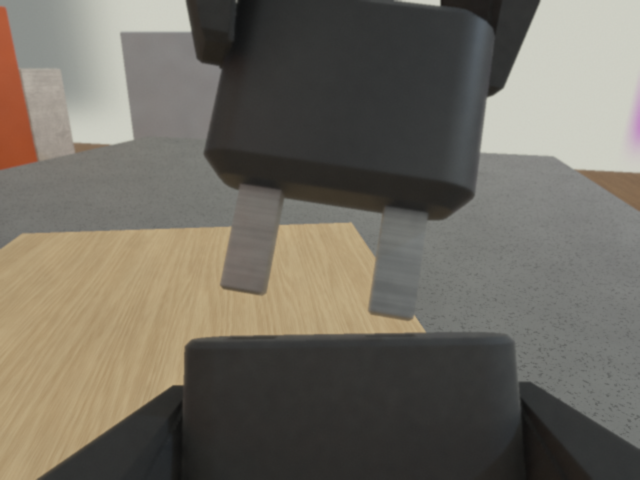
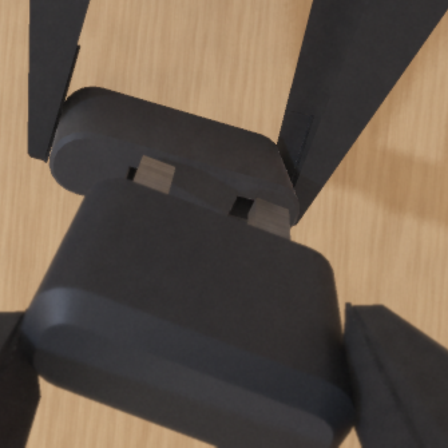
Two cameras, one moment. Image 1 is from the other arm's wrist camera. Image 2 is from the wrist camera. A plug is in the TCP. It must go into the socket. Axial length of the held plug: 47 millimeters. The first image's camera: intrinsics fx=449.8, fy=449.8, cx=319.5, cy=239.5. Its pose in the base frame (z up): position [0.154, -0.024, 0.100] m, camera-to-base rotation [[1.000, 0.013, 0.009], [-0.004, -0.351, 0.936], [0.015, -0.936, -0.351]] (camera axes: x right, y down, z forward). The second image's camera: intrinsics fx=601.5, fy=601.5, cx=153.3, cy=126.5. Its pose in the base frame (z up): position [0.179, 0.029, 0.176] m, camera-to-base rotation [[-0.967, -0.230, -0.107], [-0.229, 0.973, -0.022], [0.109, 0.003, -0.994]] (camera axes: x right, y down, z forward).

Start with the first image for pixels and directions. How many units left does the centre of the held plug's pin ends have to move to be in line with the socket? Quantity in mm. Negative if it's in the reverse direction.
-0.7
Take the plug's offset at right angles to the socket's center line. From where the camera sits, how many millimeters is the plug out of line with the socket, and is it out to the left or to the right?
0.7 mm, to the left
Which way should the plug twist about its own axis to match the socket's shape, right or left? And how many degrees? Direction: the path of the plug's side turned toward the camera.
0°
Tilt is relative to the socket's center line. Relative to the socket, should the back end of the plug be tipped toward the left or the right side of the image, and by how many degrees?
Toward the left side, 11 degrees
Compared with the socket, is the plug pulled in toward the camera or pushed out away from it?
Pulled in
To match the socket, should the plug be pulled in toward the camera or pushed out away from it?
Pushed out
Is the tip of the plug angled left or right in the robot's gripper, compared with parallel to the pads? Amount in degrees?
8° left
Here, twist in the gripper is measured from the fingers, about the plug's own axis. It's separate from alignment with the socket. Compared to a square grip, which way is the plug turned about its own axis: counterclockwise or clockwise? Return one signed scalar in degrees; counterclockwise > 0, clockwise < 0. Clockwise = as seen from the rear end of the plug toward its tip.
-21
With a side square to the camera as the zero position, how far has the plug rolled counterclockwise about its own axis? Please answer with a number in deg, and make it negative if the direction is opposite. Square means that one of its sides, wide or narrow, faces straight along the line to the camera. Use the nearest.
-3
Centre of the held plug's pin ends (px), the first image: x=315, y=305
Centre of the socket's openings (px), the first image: x=320, y=336
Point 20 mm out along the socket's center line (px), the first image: x=317, y=213
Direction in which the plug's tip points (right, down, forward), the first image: [-0.17, 0.98, -0.14]
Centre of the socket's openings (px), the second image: x=197, y=196
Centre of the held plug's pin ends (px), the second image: x=212, y=189
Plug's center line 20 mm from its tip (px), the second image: x=202, y=256
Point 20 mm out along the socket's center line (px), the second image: x=207, y=266
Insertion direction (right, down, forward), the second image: [-0.02, -0.48, 0.88]
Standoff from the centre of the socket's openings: 5.0 mm
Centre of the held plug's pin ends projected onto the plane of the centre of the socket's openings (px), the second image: x=209, y=174
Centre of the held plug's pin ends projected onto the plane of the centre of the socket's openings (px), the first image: x=315, y=339
